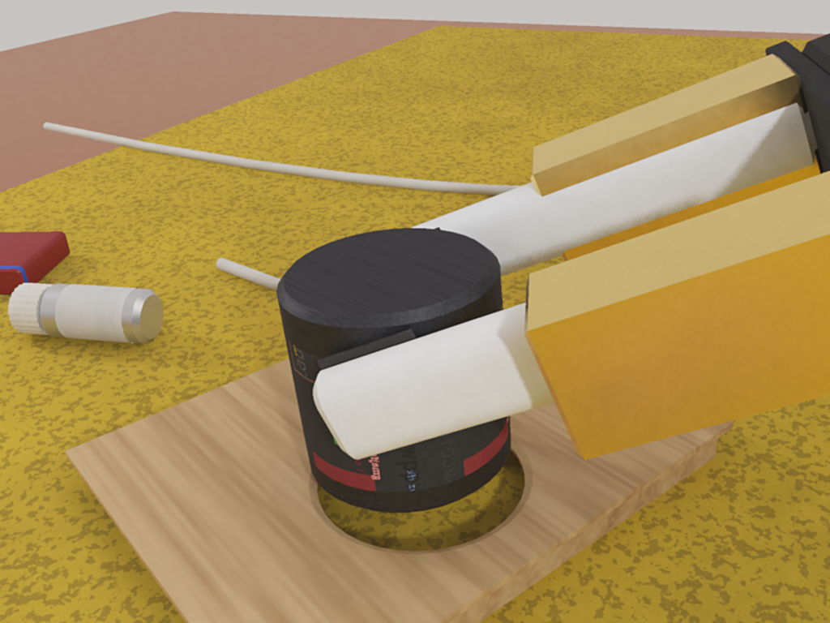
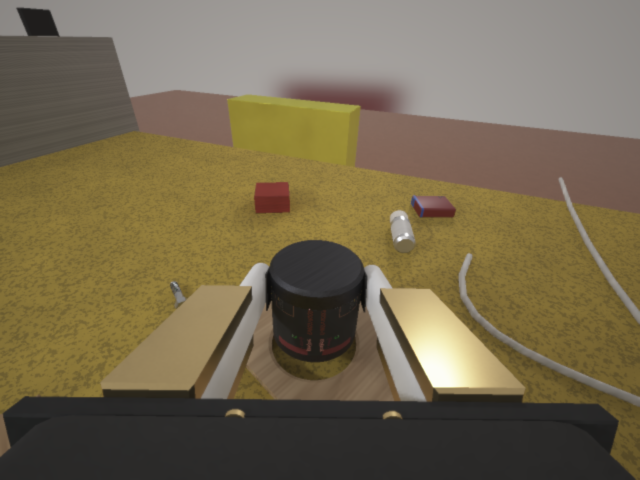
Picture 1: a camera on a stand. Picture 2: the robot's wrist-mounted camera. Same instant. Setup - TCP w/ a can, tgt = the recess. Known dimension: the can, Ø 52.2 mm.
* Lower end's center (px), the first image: (410, 451)
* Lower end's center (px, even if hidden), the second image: (314, 329)
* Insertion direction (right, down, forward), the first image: [0.05, 0.88, 0.47]
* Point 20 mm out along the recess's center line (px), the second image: (314, 318)

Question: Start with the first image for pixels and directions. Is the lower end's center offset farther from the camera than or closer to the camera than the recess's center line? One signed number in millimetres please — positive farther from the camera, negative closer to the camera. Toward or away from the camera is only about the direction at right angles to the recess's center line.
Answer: 0.3
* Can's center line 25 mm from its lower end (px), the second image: (315, 299)
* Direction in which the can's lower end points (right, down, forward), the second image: [-0.04, 0.86, 0.52]

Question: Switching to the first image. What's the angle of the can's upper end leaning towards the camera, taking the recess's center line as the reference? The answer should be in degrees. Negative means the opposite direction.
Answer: -1
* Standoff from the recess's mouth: 7.5 mm
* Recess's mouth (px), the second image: (314, 339)
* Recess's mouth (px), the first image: (420, 474)
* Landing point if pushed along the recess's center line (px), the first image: (412, 473)
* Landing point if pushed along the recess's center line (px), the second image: (314, 336)
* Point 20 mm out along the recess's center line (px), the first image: (416, 410)
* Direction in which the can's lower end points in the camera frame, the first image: [0.10, 0.89, 0.45]

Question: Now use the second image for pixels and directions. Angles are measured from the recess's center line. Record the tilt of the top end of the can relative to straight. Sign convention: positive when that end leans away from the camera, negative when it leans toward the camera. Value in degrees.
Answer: 3°

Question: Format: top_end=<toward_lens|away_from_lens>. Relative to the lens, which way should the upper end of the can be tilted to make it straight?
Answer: top_end=toward_lens
